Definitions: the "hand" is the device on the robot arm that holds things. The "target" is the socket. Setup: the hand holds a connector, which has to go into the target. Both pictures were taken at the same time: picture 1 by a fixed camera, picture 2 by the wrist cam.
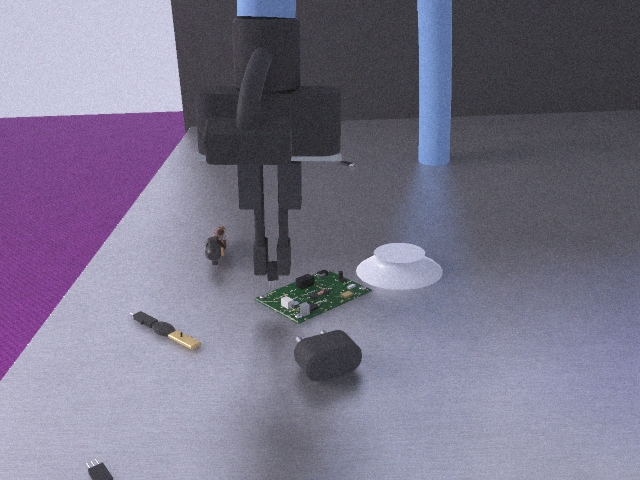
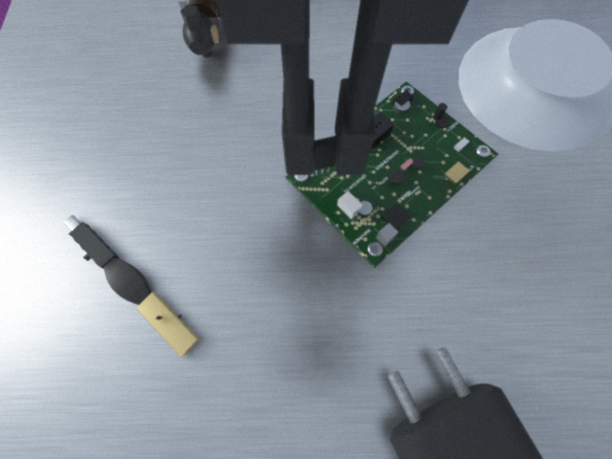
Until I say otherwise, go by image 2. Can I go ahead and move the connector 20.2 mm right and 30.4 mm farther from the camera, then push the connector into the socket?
No. Roll the connector 26° counterclockwise, as seen from its rear end. Then make that move, and push it straight in.
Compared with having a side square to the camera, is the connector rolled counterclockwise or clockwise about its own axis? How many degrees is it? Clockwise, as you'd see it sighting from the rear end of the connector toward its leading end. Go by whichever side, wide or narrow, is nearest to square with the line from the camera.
Counterclockwise, 21°
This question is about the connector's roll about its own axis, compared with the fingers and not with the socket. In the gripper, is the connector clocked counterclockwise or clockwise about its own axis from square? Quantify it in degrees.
Counterclockwise, 15°
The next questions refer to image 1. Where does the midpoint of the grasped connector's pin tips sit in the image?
[273, 287]
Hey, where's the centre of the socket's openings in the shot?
[304, 277]
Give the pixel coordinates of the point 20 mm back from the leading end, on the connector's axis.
[272, 264]
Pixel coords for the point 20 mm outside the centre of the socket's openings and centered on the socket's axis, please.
[303, 256]
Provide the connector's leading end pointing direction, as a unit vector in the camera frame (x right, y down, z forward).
[0.00, 0.93, 0.37]
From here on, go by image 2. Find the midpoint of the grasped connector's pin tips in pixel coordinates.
[322, 173]
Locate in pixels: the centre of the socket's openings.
[376, 126]
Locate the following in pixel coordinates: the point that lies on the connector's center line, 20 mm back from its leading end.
[324, 145]
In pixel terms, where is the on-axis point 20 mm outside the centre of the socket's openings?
[384, 95]
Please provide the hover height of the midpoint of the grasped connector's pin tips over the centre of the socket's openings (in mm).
4.7 mm
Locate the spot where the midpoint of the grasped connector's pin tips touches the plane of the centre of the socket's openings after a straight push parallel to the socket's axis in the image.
[322, 178]
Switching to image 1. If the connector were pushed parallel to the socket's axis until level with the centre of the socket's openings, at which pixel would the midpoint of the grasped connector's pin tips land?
[273, 292]
